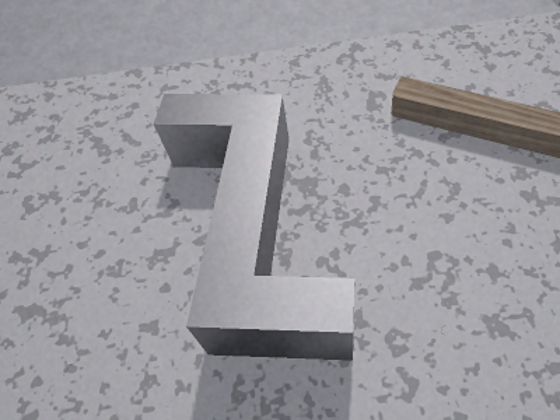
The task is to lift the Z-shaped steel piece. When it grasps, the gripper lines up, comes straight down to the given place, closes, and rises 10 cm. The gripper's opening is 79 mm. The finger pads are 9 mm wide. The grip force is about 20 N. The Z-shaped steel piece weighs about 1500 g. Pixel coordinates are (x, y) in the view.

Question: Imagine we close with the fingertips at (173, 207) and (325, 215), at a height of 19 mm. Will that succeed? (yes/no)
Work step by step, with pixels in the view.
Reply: Way in: clear.
The fingers overlap it by 16 mm from their tips.
Width at the pads: 24 mm
Once gripped, the pads press on it head-on.
Weight: about 1500 g
Center of mass: (248, 213), 1 mm horizontally from the middle of where it's gripped
The pads can hold that.
Answer: yes
